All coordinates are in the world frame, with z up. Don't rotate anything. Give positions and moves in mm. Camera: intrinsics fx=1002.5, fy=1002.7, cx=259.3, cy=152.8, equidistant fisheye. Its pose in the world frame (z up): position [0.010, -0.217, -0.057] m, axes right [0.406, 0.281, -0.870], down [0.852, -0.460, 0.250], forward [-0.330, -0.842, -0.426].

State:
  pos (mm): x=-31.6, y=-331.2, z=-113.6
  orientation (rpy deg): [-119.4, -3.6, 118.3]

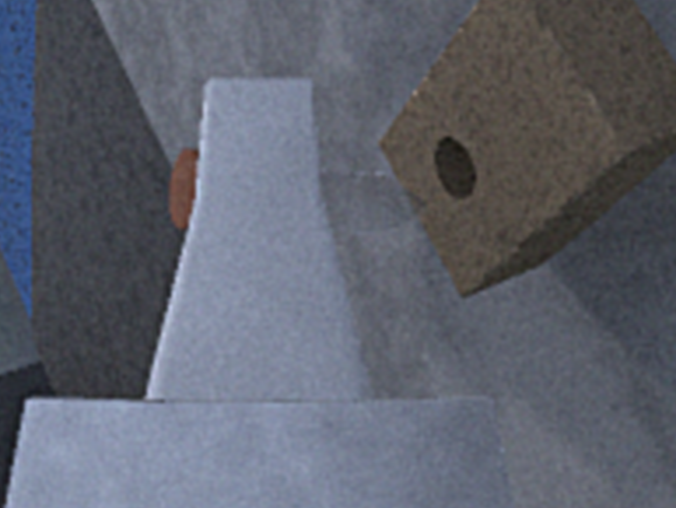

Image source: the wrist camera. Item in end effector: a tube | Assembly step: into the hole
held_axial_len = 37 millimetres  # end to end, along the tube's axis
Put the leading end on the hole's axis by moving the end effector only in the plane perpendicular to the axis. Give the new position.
x=-34.8, y=-328.6, z=-113.6
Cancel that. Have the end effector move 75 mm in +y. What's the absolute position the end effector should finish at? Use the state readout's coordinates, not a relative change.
x=-31.6, y=-256.2, z=-113.6
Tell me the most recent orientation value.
[-119.4, -3.6, 118.3]
